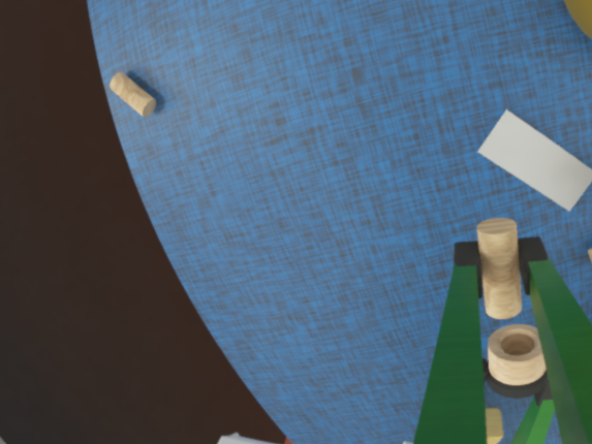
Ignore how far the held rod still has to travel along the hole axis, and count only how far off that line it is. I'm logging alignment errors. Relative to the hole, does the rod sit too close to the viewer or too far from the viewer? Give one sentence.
It sits too close to the viewer.

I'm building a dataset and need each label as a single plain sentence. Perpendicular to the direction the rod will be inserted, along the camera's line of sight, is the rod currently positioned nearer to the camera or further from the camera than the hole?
It is positioned nearer to the camera.

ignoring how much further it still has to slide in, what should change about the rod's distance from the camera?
make it farther

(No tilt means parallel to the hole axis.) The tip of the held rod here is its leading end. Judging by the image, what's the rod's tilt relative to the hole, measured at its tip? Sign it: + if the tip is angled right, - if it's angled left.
2°

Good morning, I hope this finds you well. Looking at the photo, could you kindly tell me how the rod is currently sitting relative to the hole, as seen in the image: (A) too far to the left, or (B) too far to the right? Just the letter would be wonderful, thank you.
A
